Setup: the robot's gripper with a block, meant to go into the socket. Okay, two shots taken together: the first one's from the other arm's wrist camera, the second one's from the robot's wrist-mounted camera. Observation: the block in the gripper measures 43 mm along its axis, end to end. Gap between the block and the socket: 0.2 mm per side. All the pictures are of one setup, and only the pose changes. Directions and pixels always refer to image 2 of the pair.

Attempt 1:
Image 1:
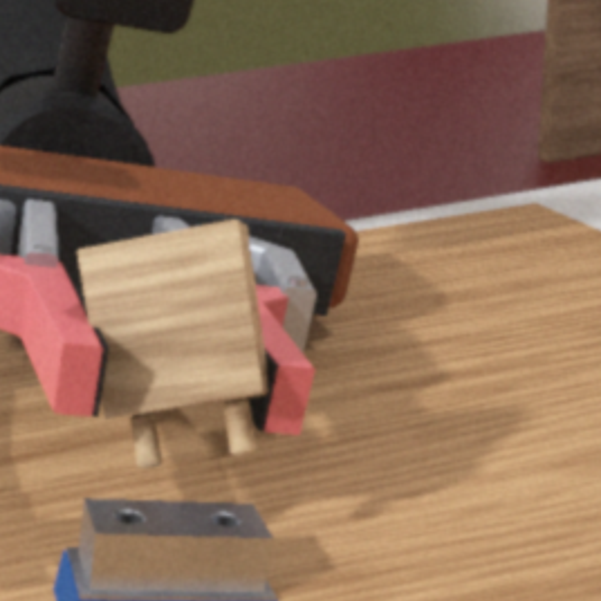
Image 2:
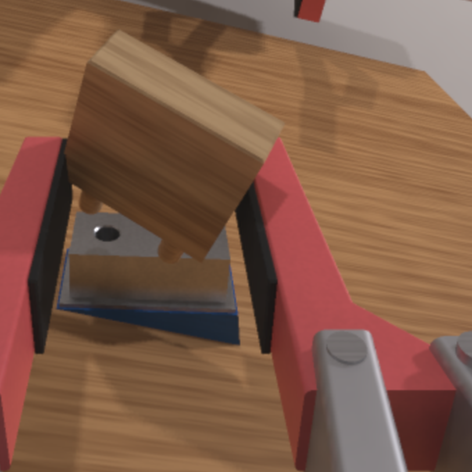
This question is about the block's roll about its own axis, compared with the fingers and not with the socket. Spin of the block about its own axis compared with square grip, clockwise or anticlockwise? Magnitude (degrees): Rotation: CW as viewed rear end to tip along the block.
Clockwise, 28 deg
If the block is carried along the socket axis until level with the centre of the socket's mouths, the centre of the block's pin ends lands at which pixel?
[127, 261]

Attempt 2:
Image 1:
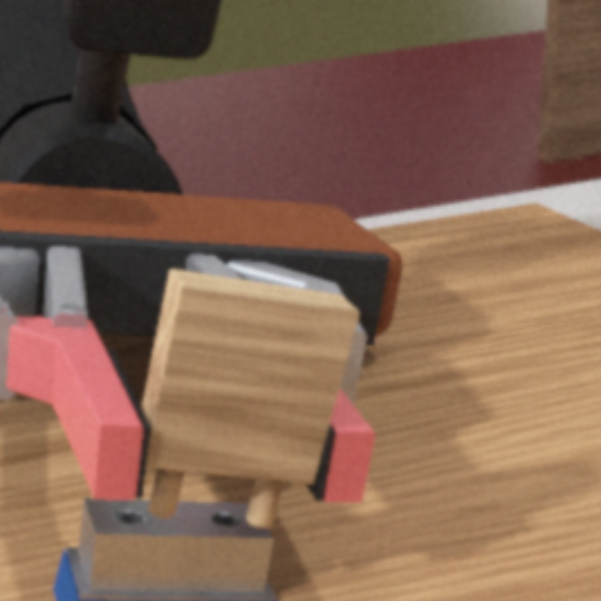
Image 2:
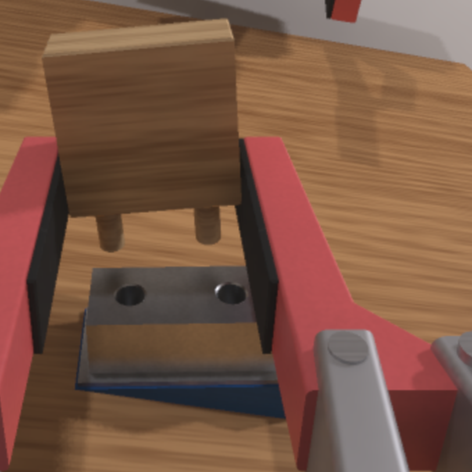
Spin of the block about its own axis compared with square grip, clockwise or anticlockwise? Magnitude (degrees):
0 deg
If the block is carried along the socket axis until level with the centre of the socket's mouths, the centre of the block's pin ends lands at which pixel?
[160, 261]
